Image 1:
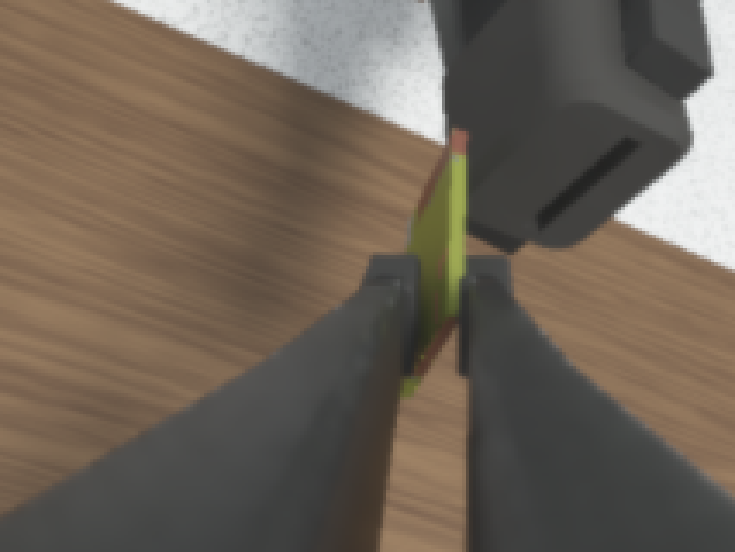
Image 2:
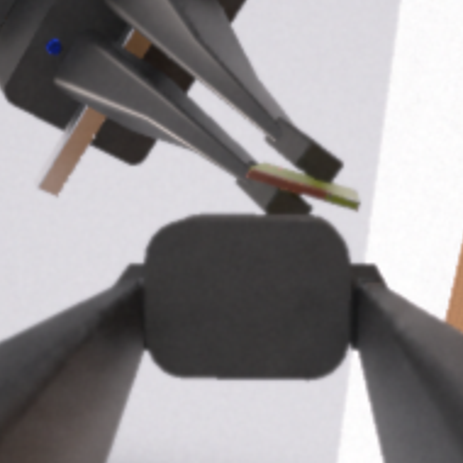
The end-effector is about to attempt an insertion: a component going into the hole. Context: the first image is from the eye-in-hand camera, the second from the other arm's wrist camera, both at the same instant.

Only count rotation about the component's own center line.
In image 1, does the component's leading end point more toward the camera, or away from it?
away

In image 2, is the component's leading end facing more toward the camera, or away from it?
toward

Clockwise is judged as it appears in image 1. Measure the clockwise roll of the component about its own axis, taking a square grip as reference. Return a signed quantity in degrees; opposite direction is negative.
18.1

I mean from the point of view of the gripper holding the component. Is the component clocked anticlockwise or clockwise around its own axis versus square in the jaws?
clockwise
